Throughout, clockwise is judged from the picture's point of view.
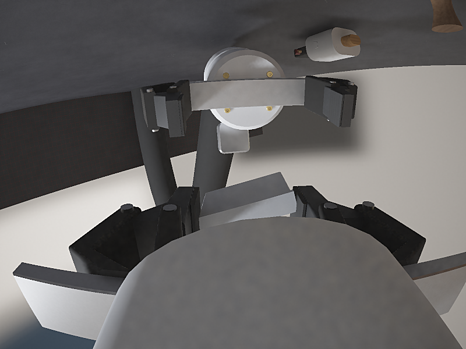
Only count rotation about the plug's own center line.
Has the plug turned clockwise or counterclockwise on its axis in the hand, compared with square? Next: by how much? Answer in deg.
17.3° counterclockwise
